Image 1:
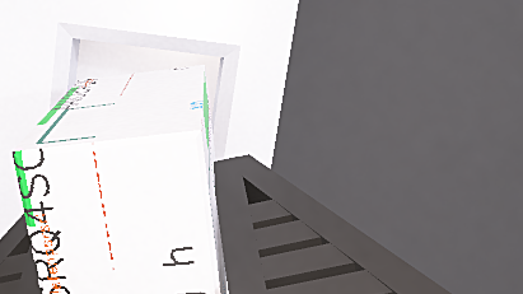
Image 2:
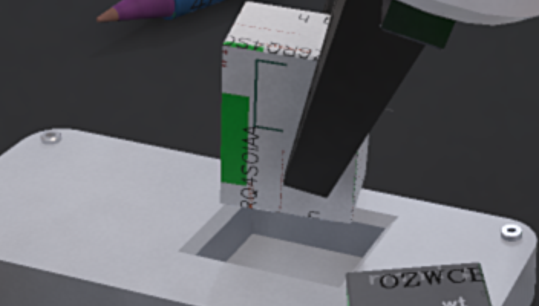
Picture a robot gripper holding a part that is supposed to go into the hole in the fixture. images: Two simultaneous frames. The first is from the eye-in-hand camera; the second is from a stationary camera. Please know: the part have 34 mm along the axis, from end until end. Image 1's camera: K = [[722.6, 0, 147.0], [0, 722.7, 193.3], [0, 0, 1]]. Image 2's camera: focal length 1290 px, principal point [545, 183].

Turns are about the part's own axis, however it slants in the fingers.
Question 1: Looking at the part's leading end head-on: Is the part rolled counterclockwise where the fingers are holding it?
Yes
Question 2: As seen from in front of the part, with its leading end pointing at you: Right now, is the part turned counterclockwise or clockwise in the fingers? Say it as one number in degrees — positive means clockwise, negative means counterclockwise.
-7
